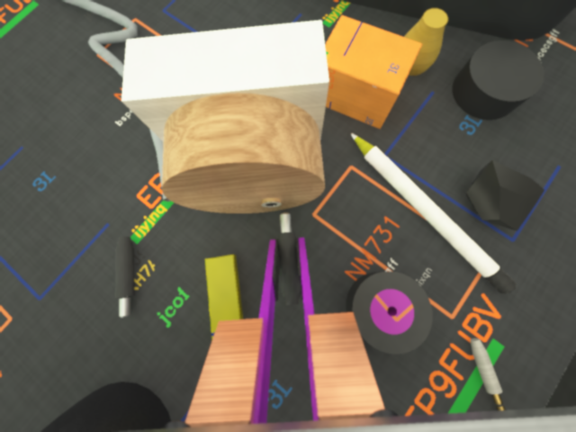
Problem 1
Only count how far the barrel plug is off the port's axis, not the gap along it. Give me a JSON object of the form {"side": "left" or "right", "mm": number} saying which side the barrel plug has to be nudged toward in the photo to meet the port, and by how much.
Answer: {"side": "left", "mm": 6.6}
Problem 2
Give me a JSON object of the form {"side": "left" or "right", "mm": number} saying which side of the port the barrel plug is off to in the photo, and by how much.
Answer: {"side": "right", "mm": 6.6}
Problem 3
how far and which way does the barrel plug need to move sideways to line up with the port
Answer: 6.6 mm left
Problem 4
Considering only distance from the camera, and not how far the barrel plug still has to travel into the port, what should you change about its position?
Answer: Move it closer to the camera
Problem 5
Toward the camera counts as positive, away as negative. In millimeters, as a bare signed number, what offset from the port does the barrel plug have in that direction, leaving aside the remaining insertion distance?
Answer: -4.1
